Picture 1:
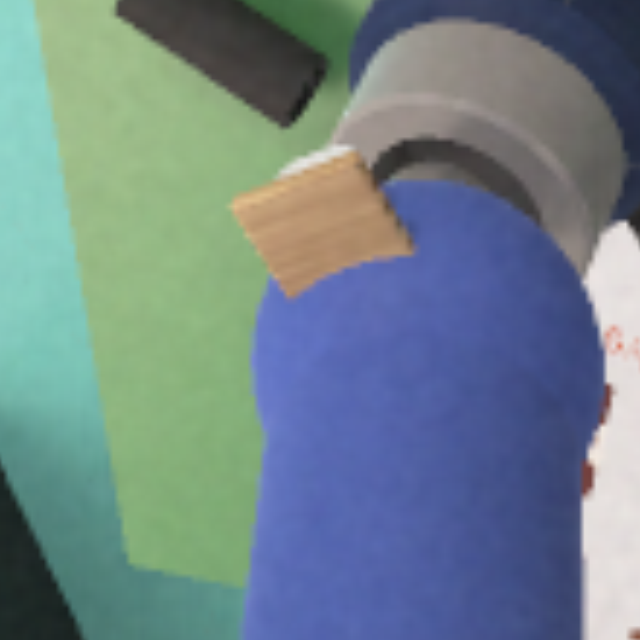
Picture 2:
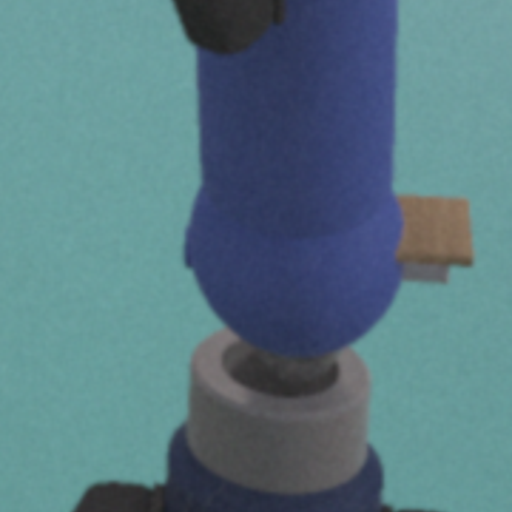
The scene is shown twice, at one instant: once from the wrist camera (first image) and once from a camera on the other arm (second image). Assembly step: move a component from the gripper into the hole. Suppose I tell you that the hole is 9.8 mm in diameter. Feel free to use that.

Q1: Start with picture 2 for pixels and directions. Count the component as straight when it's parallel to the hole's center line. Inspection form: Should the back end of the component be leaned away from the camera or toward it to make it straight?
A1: The back end should be leaned 17.1° away from the camera.

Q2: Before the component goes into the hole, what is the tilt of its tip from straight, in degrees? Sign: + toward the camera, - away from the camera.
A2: -17.1°
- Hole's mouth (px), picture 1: x=454, y=212
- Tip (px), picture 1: x=435, y=205
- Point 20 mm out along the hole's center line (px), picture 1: x=322, y=496
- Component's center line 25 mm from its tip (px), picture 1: x=416, y=560
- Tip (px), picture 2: x=297, y=355
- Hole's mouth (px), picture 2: x=280, y=364
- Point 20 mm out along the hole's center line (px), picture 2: x=294, y=131
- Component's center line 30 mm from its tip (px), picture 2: x=295, y=50
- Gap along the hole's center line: 1 mm
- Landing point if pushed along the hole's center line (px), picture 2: x=296, y=366
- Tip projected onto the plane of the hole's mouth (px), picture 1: x=441, y=192
